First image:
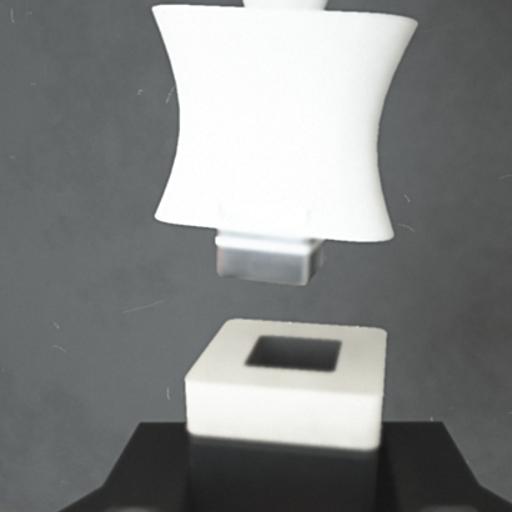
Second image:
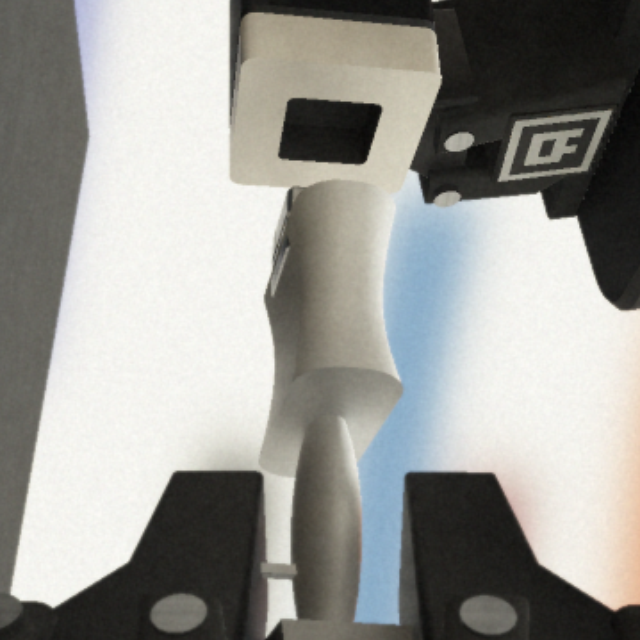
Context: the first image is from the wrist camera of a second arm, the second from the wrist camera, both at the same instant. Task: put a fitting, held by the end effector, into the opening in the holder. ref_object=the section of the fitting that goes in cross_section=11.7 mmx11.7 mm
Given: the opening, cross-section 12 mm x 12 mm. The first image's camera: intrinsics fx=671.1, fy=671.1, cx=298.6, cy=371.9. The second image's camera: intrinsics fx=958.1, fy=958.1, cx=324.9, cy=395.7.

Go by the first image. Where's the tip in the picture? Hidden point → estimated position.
(271, 271)

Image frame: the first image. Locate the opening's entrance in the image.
(295, 352)

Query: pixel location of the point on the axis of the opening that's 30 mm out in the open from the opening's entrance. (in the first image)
(299, 115)

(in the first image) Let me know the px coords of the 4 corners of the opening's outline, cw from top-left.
(260, 334), (342, 340), (335, 373), (242, 366)

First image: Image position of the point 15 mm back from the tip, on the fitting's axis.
(277, 150)

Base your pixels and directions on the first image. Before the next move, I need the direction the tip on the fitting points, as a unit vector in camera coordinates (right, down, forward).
[-0.06, 0.93, 0.36]

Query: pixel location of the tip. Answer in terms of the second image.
(324, 218)

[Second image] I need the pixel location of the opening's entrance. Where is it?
(328, 132)

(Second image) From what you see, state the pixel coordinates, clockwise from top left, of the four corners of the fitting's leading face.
(290, 185), (378, 198), (355, 249), (274, 238)

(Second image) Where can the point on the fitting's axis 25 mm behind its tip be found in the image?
(325, 394)

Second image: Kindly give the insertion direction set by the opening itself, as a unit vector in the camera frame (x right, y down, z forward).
[-0.04, -0.91, 0.41]

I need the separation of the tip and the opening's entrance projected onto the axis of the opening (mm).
11.0

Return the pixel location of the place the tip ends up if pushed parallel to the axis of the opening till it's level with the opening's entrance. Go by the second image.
(321, 149)

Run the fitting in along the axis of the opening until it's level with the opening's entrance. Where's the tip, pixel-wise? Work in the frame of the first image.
(271, 349)

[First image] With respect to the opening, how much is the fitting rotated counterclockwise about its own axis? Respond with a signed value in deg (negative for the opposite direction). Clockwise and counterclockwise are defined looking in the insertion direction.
-4

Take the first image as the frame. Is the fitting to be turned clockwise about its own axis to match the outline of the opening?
No

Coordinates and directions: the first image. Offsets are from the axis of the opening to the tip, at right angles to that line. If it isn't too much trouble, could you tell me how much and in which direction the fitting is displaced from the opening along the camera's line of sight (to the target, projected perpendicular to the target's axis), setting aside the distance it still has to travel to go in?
1.0 mm away from the camera

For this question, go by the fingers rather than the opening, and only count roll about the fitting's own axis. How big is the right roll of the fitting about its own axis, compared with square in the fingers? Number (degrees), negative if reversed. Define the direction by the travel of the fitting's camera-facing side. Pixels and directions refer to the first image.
-13

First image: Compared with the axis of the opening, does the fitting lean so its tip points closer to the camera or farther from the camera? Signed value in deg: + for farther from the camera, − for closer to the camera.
-2

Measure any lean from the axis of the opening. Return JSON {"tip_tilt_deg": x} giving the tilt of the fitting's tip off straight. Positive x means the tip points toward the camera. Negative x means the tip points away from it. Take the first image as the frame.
{"tip_tilt_deg": 2}

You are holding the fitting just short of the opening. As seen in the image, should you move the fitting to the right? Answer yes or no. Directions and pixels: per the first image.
Yes

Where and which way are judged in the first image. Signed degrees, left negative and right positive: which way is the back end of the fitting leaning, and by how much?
+2°
